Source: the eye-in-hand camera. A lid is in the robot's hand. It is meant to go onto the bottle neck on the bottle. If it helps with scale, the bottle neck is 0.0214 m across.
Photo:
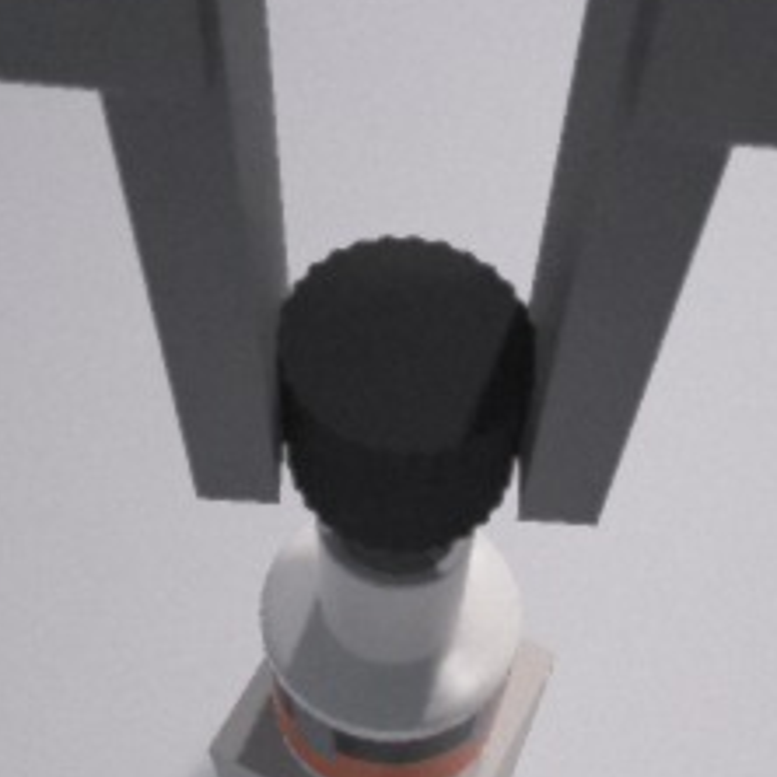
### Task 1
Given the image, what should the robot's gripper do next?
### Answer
It's lined up and straight, so slide it straight on.
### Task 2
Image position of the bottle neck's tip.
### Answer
[396, 516]
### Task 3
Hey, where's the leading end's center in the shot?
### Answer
[400, 453]
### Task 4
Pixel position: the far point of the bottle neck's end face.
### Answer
[400, 450]
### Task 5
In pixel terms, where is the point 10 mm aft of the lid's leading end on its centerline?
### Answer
[405, 390]
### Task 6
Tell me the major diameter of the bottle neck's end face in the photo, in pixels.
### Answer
156
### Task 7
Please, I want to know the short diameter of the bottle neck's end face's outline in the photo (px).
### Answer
135
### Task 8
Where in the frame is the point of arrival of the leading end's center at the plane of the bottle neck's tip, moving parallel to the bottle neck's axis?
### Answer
[397, 516]
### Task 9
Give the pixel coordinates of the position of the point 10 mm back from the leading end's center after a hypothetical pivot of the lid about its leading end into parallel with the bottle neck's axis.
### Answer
[404, 389]
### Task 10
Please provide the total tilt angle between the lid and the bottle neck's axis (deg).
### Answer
1
